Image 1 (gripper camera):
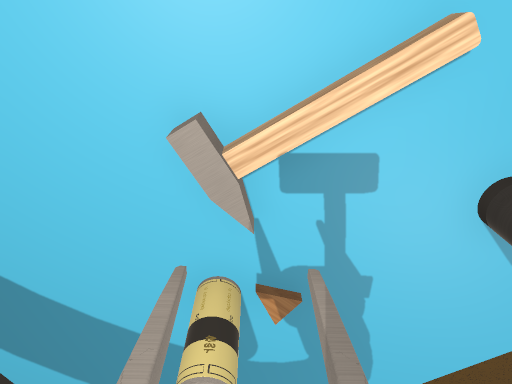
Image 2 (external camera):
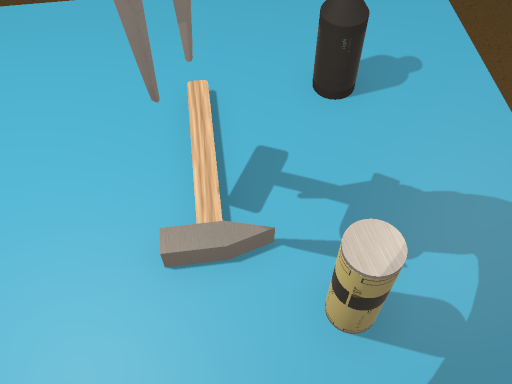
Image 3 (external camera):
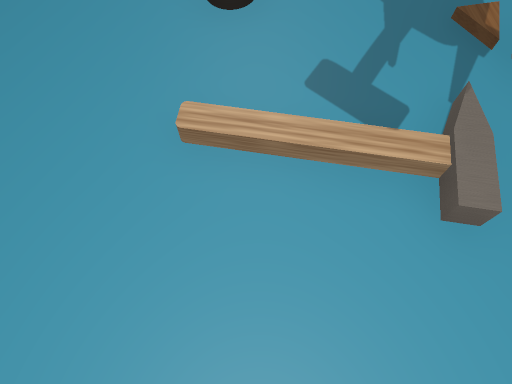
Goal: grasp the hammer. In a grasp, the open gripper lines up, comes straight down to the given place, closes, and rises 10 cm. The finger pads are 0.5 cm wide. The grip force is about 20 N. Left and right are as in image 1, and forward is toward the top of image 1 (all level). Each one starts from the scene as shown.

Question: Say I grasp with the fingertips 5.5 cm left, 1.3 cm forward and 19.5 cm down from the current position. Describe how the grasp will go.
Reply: It slips out as the fingers close.

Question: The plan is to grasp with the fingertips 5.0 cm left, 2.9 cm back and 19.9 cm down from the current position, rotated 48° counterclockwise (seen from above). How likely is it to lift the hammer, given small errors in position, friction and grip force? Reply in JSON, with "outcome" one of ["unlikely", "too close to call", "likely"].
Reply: {"outcome": "unlikely"}

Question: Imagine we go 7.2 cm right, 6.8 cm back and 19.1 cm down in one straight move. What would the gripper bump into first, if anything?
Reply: Nothing

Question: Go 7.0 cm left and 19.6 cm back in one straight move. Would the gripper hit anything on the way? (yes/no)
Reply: no
